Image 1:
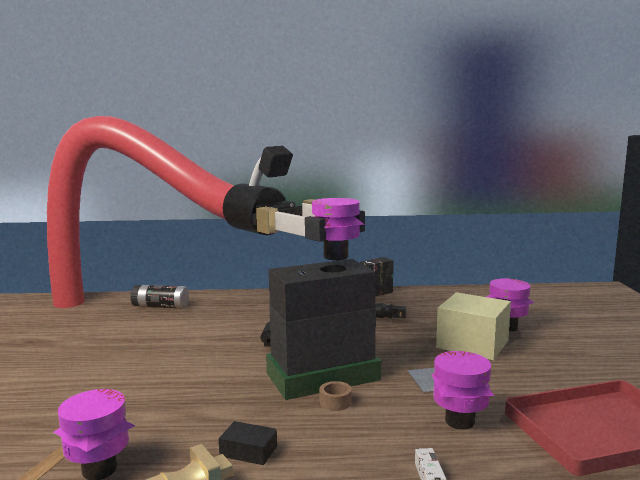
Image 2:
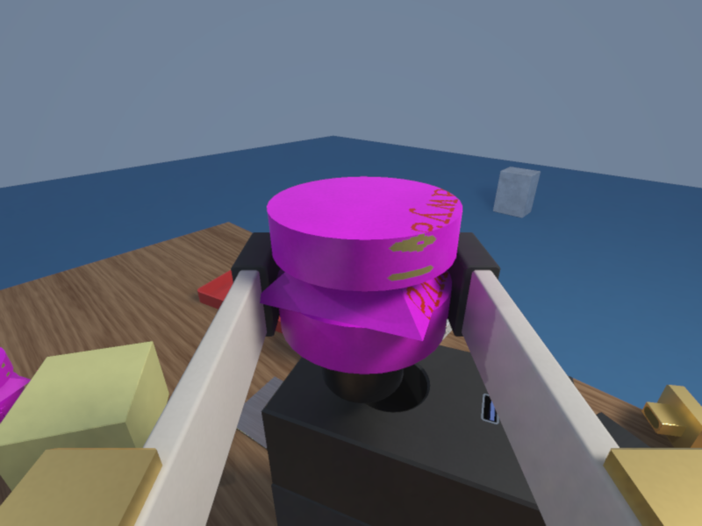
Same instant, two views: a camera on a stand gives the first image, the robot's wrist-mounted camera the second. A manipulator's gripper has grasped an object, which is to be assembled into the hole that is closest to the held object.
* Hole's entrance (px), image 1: (333, 268)
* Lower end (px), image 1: (336, 257)
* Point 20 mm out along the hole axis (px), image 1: (333, 252)
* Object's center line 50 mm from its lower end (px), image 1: (335, 217)
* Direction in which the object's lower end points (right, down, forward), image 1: [0.01, 0.98, 0.22]
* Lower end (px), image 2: (362, 372)
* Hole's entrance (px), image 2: (389, 379)
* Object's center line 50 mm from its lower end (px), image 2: (363, 259)
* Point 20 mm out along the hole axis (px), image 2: (392, 342)
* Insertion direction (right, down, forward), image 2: [0.00, 0.89, 0.46]
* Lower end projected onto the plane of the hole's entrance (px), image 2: (361, 392)
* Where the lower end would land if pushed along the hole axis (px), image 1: (336, 265)
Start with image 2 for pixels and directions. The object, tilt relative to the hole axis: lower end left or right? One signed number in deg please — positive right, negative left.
0.7
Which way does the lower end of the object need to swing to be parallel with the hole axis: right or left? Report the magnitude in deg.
Left, 0.7°
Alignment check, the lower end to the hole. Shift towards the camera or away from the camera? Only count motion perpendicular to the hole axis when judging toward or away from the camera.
Away
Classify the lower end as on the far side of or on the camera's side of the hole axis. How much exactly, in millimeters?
Camera's side, 8 mm
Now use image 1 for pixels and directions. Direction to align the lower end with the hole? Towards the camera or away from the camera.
Towards
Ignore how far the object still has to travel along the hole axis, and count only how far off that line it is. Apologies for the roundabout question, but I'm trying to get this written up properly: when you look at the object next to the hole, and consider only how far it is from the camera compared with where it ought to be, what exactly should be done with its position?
Move it closer to the camera
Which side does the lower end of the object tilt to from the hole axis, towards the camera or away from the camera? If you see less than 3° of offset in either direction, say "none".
none
